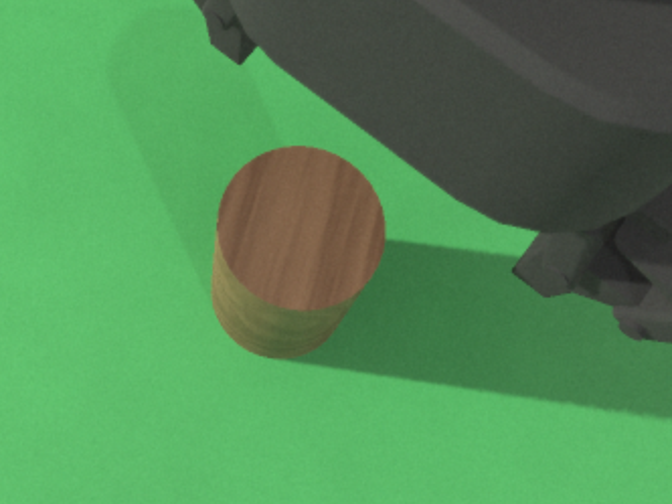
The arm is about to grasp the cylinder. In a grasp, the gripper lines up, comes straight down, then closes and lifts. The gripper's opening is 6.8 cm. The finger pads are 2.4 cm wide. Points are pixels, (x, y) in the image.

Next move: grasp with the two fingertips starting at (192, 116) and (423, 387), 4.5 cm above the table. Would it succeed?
Yes
